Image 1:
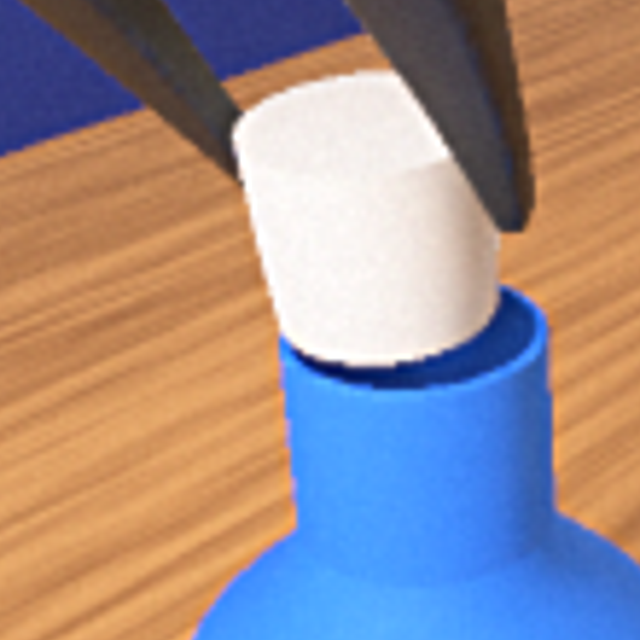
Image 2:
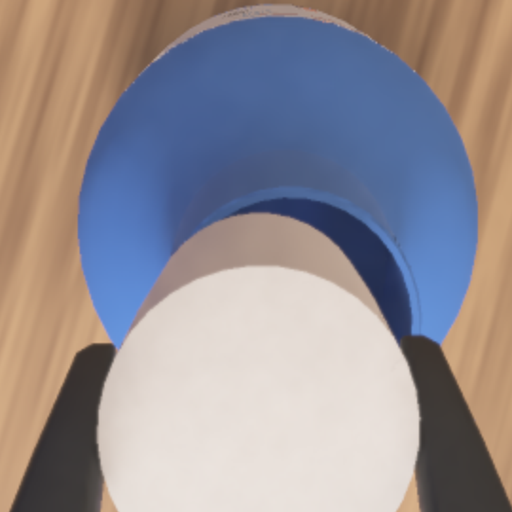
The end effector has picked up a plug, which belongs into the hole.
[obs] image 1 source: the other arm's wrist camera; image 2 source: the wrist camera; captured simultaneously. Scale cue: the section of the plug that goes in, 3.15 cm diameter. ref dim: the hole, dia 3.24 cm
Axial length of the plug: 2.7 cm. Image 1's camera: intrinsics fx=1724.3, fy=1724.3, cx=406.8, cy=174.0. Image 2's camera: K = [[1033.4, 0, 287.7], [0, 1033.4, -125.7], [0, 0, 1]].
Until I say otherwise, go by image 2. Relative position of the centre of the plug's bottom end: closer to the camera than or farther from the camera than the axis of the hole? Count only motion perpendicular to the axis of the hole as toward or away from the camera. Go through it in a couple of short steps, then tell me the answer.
Image 2: leading end at (258, 324), hole at (289, 323)
Image 1: leading end at (387, 307), hole at (413, 329)
Let g be the gap along the axis, d the offset away from image 2's camera, and s the offset to the right in image 2
s ≈ -4.1 mm
In image 2 it looks -0.3 mm out along the axis: 0.32 g + 0.95 d + 0.04 s = -0.3
In image 1 it looks 3.1 mm out along the axis: 0.89 g - 0.4 d - 0.21 s = 3.1
Solving: g = 2.1 mm, d = -0.9 mm
Answer: Closer
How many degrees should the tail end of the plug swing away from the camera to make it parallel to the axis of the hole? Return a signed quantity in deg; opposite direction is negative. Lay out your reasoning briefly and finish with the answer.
Leading end at (258, 324)
20 mm back along its center line: (259, 398)
If it were straight, that would be at (259, 387)
The difference has a component of 10.5 px farther from the camera
At about 9.42 px/mm, that's 10.5 / 9.42 = 1.1 mm
Its tail end leans asin(1.1 / 20) = 3° that way, so its leading end points closer to the camera
Answer: -3
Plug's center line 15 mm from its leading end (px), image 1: (376, 204)
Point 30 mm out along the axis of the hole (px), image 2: (299, 425)
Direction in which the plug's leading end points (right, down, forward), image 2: [-0.03, 0.03, 1.00]
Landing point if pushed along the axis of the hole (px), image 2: (258, 318)
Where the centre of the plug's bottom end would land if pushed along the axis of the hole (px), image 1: (388, 321)
